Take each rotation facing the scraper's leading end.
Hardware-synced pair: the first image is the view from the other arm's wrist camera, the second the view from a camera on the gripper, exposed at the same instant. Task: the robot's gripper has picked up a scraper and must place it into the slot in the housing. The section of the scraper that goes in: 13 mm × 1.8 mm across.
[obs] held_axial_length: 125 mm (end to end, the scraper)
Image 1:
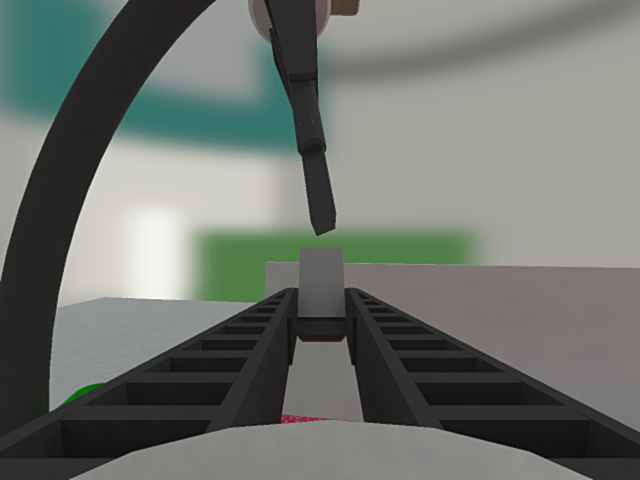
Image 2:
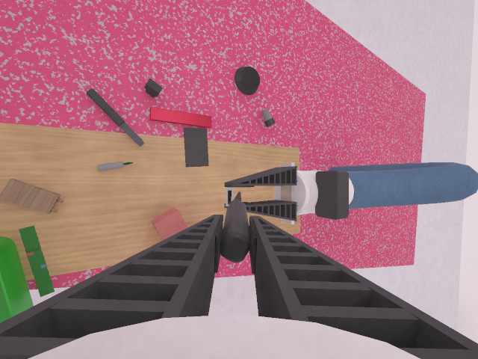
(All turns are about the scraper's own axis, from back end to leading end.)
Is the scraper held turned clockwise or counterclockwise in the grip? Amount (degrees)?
28° counterclockwise
